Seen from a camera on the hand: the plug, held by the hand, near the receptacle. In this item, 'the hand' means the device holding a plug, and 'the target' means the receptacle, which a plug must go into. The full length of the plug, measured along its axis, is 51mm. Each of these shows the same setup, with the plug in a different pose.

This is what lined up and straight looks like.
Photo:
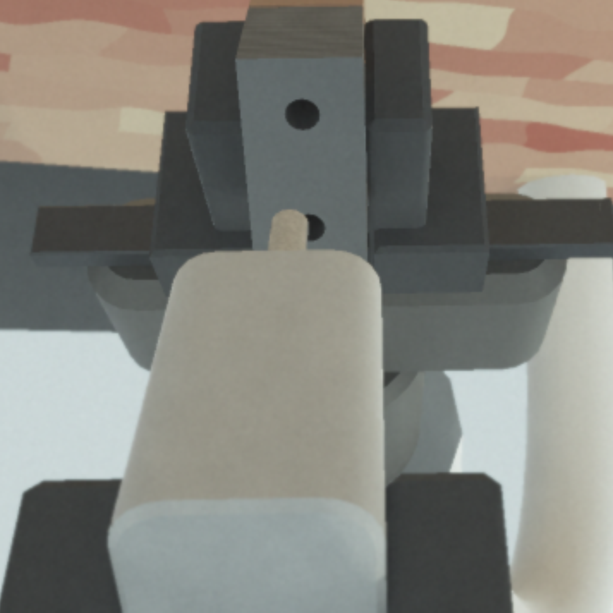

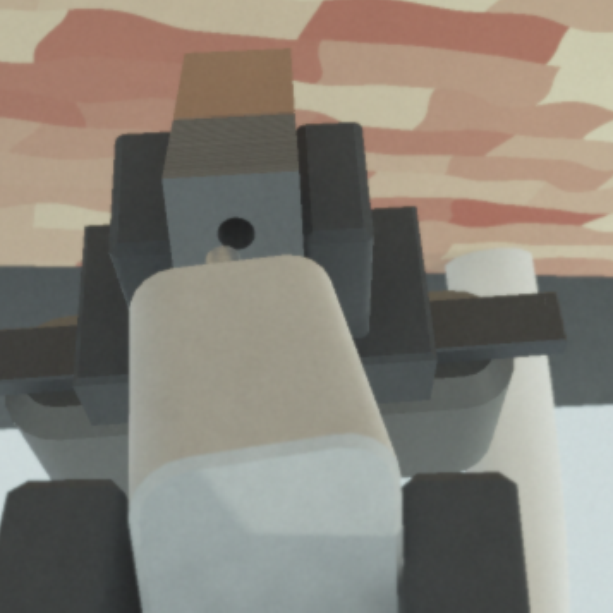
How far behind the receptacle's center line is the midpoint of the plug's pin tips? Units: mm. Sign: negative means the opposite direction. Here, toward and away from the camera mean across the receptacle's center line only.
-2
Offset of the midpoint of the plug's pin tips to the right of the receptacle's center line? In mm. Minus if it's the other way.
-1
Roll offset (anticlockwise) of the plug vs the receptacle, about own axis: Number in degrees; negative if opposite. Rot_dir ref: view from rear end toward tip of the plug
0
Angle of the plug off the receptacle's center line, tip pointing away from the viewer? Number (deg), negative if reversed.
6
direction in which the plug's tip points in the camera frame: [-0.22, -0.38, 0.90]

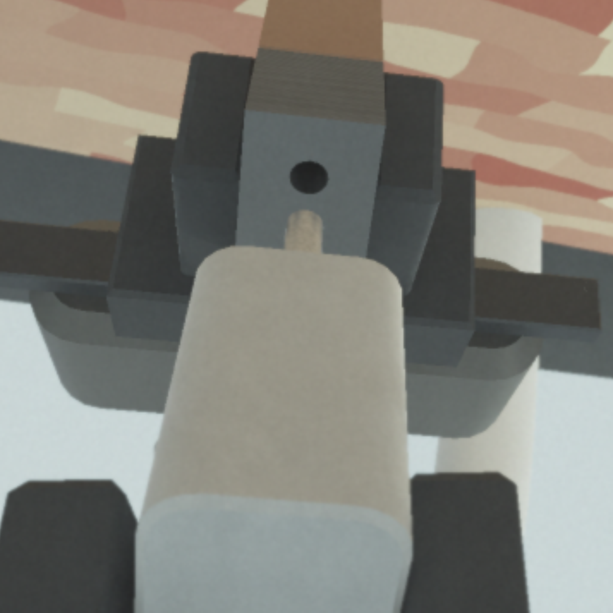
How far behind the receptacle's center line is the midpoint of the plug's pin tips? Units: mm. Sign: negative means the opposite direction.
0
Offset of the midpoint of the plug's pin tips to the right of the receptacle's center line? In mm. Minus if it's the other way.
0
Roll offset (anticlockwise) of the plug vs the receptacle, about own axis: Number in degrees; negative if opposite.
0
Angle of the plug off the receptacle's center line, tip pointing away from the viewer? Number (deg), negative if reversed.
0
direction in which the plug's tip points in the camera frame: [-0.02, -0.53, 0.85]

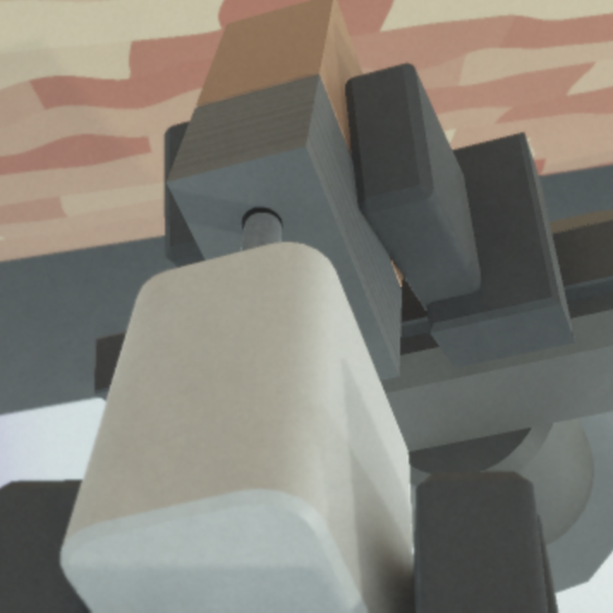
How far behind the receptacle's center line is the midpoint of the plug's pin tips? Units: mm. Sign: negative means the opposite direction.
0
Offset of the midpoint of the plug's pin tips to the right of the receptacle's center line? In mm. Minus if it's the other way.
0
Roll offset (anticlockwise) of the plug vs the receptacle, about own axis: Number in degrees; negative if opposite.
-1
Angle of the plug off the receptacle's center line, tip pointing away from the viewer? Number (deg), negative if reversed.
1
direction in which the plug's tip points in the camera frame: [-0.02, -0.53, 0.84]

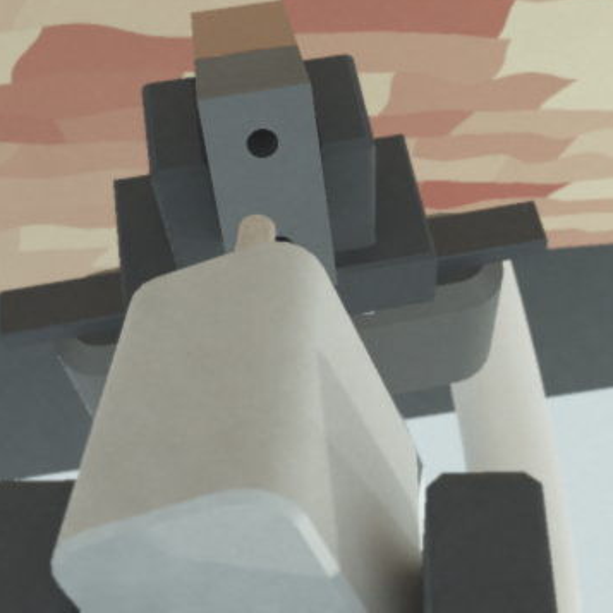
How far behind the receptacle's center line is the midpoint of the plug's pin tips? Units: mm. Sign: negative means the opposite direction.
-7
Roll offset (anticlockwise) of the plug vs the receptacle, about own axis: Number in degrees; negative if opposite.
16
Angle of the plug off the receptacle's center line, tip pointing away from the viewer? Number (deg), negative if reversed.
-4
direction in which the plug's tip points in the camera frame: [-0.02, -0.53, 0.84]

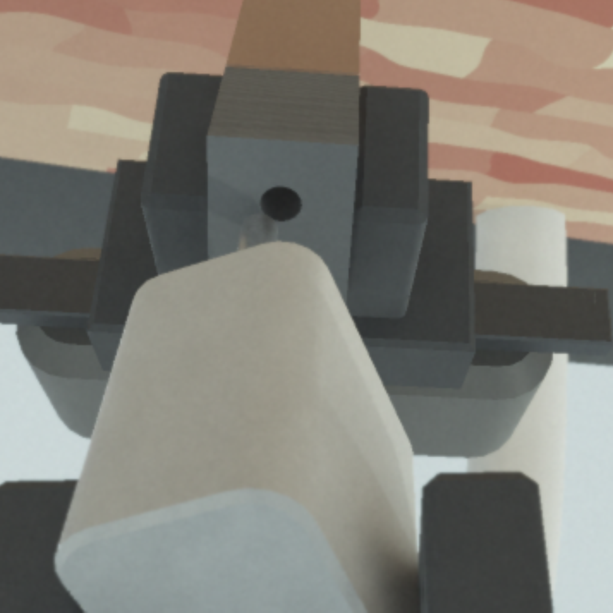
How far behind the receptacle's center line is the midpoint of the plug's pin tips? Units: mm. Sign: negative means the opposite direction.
2
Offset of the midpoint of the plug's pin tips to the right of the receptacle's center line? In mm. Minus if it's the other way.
2
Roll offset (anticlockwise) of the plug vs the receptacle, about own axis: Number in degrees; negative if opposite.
24
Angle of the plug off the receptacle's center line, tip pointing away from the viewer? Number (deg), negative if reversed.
0
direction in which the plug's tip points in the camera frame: [-0.02, -0.53, 0.84]

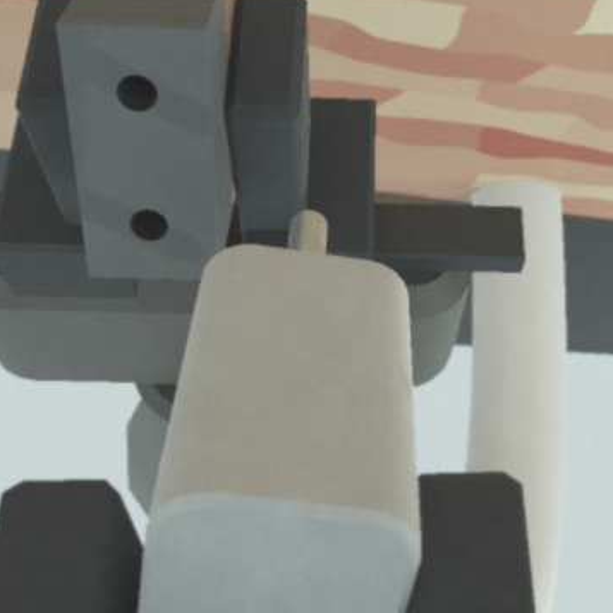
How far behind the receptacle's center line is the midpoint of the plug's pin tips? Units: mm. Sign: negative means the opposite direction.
7
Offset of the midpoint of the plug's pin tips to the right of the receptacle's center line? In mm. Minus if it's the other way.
22
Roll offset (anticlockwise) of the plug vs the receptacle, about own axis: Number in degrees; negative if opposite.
-8
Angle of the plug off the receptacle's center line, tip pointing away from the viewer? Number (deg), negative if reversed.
0
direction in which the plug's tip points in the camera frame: [-0.02, -0.53, 0.84]

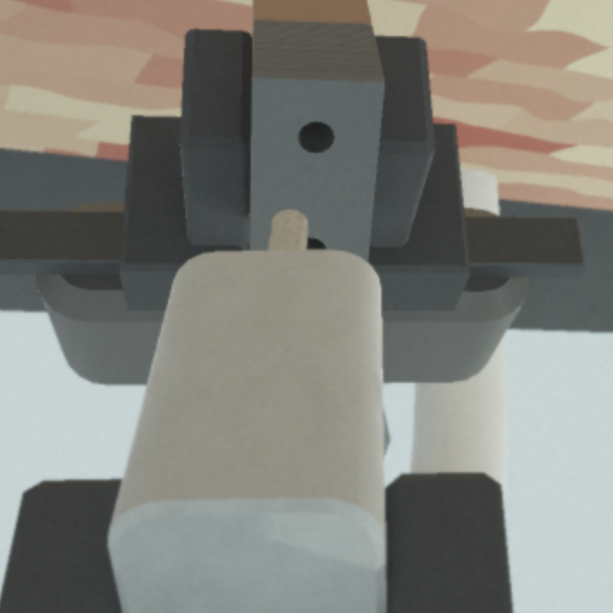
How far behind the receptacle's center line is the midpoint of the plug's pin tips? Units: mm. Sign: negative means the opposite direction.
-1
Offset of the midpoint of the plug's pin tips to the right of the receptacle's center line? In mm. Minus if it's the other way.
-3
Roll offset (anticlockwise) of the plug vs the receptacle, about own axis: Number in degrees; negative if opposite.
5
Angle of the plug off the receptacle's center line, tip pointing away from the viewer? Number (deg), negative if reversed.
1
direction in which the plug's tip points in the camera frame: [-0.02, -0.53, 0.84]
